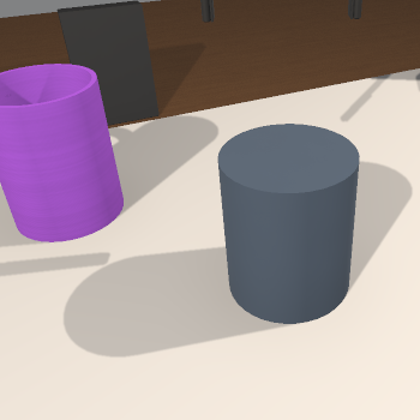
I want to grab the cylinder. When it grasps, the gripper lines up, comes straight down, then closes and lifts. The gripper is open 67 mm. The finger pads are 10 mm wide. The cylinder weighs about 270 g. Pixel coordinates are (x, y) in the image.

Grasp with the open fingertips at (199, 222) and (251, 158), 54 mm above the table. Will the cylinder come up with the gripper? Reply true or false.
false
